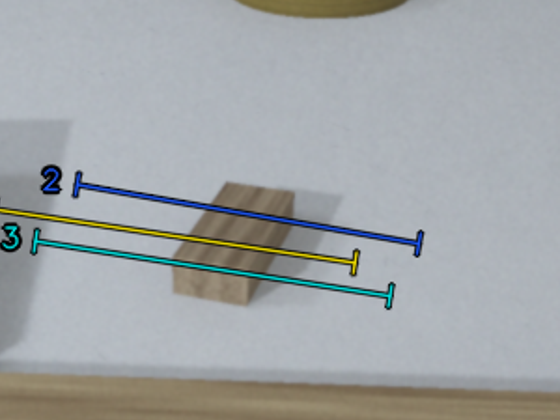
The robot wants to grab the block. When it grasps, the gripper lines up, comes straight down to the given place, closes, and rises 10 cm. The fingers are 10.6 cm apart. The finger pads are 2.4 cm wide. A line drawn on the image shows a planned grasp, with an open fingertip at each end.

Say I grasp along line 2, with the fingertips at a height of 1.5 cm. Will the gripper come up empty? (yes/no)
yes
